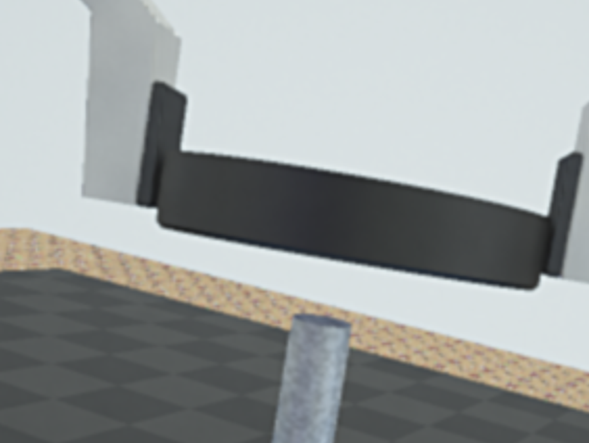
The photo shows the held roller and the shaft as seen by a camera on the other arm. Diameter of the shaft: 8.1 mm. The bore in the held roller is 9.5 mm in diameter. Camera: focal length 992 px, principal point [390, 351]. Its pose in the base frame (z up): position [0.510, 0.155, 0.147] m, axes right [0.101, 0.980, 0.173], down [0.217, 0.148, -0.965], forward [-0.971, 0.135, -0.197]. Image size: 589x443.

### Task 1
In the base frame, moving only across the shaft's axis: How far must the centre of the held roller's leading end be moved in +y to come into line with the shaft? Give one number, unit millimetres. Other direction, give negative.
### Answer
-2.9
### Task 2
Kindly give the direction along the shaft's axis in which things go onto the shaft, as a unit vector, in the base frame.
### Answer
[0.00, 0.00, -1.00]
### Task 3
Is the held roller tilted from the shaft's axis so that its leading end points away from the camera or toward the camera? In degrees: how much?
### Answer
5° toward
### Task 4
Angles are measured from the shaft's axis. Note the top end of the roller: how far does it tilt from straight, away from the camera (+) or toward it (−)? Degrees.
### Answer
5°
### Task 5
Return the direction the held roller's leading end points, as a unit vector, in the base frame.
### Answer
[0.10, -0.01, -1.00]
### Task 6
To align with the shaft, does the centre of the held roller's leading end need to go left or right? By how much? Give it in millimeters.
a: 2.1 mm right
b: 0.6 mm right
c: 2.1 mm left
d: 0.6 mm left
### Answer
c
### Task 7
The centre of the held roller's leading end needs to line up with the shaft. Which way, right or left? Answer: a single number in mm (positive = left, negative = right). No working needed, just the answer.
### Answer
2.1
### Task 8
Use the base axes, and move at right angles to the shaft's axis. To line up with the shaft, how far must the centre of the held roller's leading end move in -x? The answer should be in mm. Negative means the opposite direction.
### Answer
-10.2
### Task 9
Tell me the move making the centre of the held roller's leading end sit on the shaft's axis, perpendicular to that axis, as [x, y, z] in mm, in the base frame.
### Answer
[10.2, -2.9, 0.0]
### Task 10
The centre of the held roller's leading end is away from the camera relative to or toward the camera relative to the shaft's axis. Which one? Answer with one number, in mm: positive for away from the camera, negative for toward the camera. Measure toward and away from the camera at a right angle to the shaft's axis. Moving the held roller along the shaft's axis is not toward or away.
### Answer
10.3
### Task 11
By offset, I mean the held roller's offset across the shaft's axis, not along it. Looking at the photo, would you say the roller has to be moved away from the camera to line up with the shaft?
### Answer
No
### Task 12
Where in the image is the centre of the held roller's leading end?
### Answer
[348, 259]
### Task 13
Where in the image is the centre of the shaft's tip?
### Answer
[322, 320]
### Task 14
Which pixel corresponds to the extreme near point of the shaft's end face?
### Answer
[321, 325]
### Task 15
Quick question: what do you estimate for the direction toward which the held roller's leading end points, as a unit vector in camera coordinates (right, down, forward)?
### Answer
[-0.17, 0.98, 0.10]
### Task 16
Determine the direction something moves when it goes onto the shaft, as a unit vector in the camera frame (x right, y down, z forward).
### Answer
[-0.17, 0.97, 0.20]
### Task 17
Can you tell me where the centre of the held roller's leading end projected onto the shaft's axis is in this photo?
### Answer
[331, 265]
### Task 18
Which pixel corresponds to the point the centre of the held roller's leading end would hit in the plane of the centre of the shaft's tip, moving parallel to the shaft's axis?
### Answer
[339, 310]
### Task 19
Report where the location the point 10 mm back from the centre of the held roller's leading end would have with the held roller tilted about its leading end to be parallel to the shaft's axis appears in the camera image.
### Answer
[360, 188]
